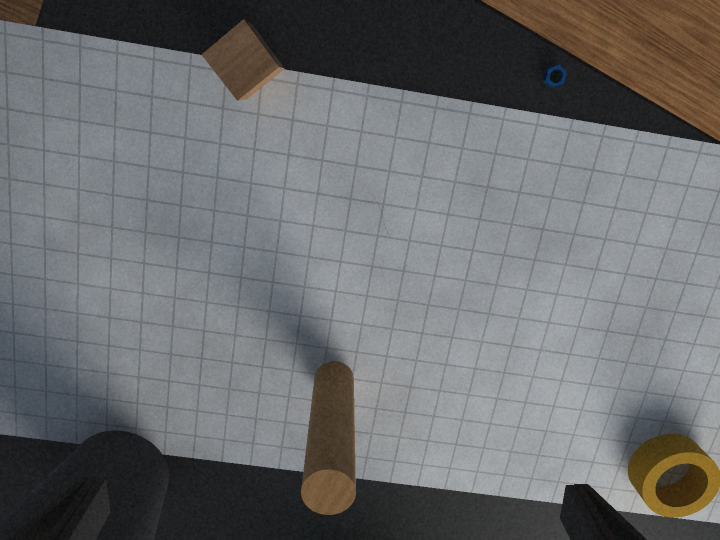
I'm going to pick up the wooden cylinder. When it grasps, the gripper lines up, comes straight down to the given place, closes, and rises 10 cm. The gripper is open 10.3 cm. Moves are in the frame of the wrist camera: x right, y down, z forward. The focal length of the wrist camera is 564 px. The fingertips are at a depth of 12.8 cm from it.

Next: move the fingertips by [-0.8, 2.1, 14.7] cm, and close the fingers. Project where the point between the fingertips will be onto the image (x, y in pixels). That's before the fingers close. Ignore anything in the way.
[333, 419]

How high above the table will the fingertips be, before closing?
6.2 cm

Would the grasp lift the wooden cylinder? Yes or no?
No
